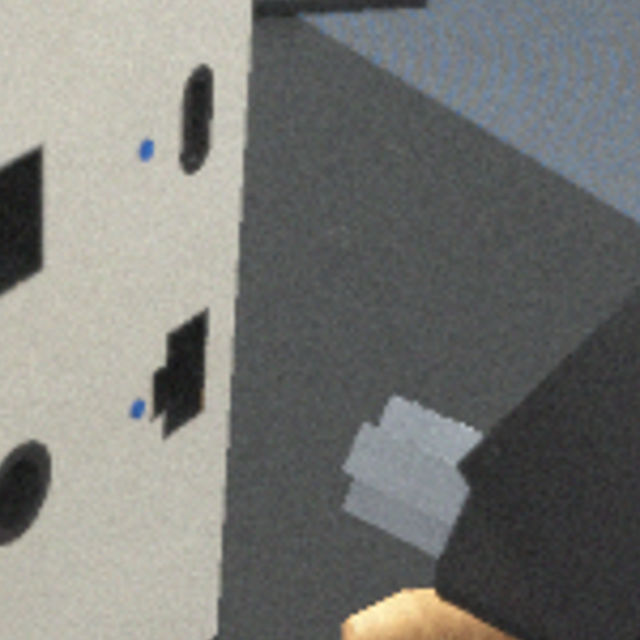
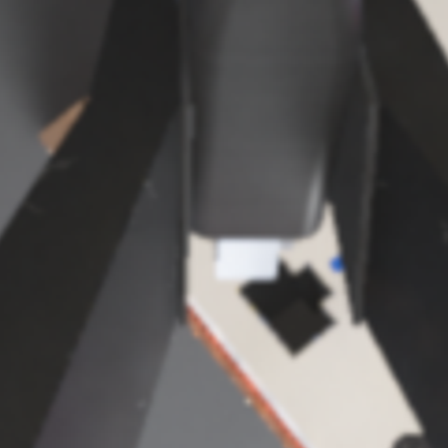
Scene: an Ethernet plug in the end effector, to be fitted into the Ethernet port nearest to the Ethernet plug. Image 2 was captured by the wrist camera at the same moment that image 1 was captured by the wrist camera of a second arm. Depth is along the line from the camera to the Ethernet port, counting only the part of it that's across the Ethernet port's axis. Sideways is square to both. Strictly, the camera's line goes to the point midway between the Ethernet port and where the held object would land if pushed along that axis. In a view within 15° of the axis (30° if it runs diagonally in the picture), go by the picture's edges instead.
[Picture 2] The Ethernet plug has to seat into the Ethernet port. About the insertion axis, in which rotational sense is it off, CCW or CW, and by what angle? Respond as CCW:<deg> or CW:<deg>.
CW:35
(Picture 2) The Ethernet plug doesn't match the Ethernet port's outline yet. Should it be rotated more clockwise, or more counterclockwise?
It should be rotated more counterclockwise.
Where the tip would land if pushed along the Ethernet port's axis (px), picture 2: (282, 301)
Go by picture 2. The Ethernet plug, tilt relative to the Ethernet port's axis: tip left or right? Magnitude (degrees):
16° left
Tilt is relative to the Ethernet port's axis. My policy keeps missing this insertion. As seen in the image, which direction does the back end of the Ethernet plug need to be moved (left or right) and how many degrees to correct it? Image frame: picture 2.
Left, 16 degrees
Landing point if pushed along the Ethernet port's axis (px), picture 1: (184, 380)
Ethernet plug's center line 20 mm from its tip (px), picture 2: (253, 144)
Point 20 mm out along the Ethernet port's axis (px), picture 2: (252, 246)
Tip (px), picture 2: (243, 232)
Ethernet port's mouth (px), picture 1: (185, 373)
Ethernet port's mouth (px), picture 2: (286, 306)
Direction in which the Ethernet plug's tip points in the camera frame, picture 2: [0.00, 0.52, 0.85]
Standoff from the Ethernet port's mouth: 2.30 cm
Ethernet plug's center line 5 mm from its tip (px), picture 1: (424, 477)
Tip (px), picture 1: (386, 458)
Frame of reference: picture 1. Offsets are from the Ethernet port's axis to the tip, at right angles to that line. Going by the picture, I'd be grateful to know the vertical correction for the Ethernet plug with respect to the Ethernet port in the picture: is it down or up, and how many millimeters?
Up, 0.7 mm
